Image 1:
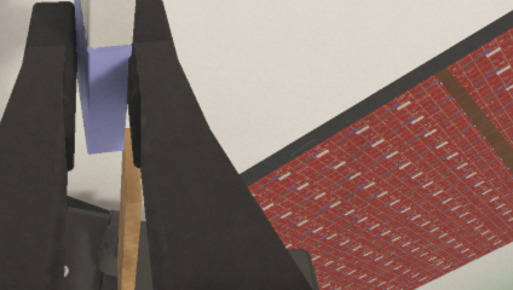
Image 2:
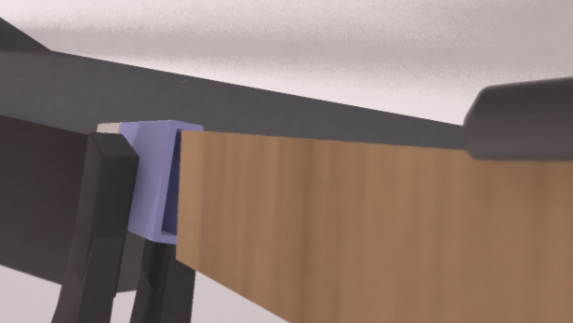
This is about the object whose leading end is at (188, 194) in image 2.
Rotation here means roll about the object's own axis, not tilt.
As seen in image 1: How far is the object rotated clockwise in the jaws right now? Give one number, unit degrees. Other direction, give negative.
-9
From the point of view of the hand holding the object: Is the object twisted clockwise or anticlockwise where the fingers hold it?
clockwise
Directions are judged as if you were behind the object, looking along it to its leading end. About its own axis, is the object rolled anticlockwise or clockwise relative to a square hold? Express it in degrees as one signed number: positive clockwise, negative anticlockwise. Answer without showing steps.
9
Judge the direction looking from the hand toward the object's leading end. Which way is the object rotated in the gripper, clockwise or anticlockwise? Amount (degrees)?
9° clockwise
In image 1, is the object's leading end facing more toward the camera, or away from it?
toward
